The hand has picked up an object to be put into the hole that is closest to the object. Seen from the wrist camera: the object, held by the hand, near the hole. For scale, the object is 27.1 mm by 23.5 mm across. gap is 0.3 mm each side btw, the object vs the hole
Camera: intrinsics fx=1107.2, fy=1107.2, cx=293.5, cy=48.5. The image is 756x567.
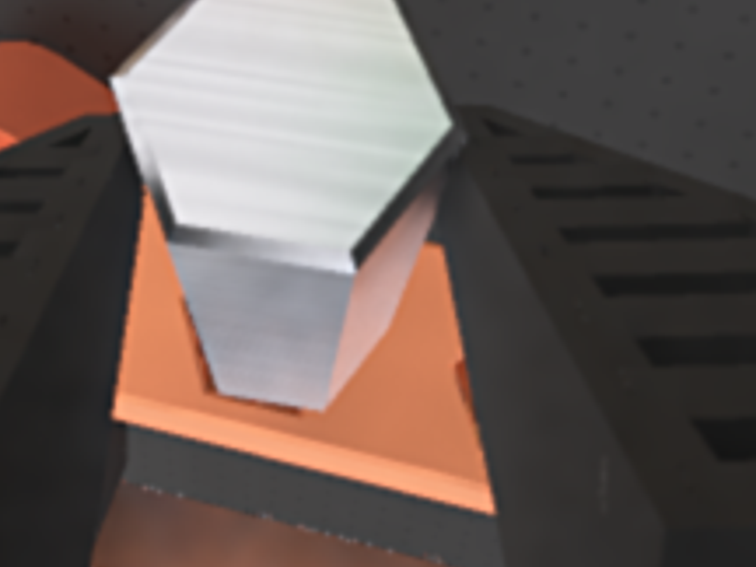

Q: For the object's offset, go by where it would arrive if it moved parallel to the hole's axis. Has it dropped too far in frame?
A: Yes
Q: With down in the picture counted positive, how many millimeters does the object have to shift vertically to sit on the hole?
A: -3 mm
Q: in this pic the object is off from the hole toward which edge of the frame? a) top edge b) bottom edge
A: b
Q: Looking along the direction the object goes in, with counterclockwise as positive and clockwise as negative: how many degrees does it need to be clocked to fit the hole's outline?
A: -4°
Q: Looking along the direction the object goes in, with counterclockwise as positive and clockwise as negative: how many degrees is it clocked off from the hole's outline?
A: 4°
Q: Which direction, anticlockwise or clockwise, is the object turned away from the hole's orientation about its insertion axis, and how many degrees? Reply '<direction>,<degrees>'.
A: anticlockwise,4
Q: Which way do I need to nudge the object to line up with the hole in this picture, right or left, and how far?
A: Left, 2 mm
